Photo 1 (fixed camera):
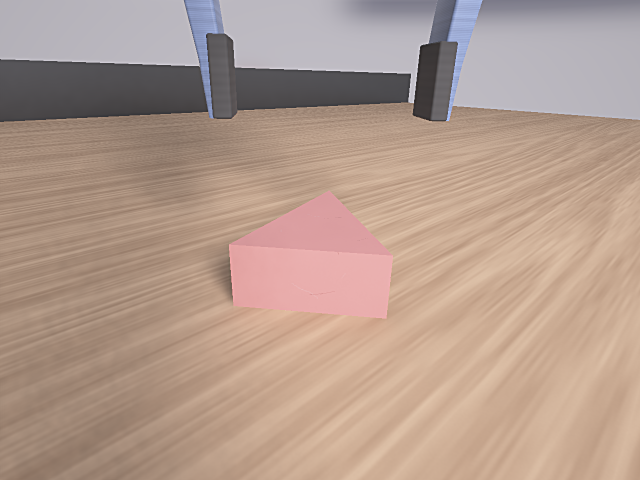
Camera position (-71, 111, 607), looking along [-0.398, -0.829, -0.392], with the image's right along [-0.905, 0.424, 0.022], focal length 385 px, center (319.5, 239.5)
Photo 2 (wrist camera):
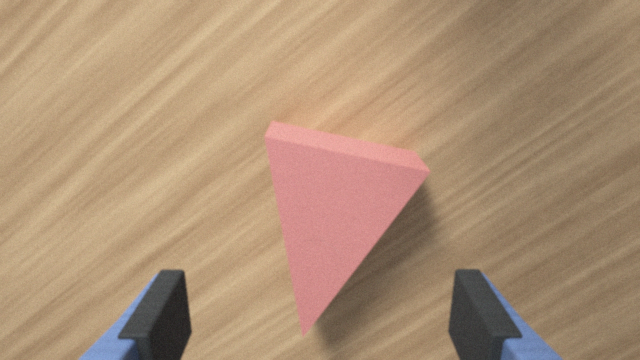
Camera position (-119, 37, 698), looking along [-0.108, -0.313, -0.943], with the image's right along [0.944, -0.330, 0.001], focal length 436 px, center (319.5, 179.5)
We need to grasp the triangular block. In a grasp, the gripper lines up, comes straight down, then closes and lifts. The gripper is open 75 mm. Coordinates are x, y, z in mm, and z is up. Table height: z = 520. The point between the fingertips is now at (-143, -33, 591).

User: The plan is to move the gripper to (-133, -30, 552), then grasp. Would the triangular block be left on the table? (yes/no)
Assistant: yes
